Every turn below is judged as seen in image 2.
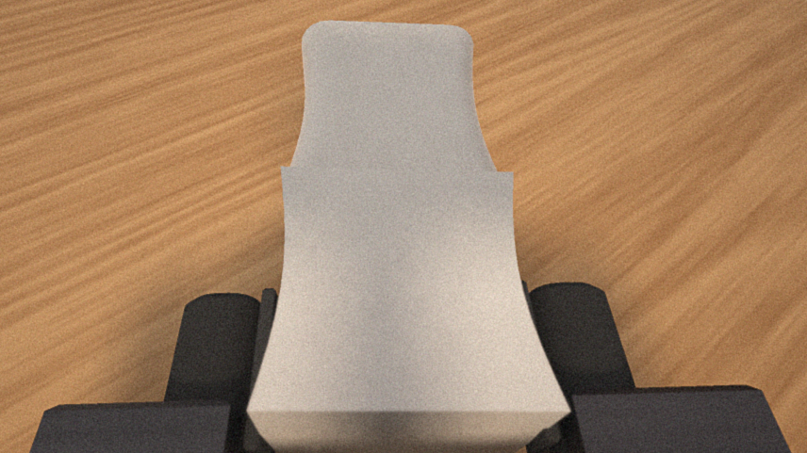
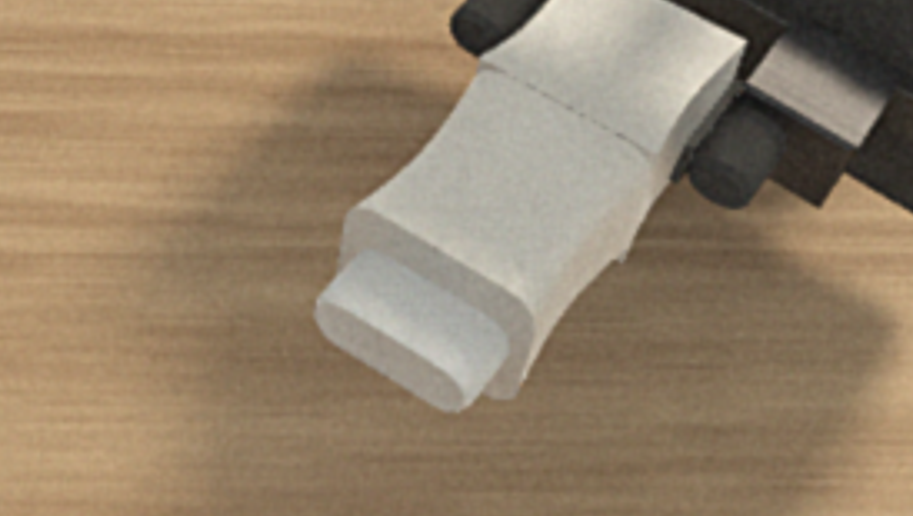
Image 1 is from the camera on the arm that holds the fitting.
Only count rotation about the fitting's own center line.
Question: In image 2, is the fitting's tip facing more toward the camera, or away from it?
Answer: toward
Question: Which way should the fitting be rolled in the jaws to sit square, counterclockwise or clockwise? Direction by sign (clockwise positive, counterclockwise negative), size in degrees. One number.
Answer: +4.5
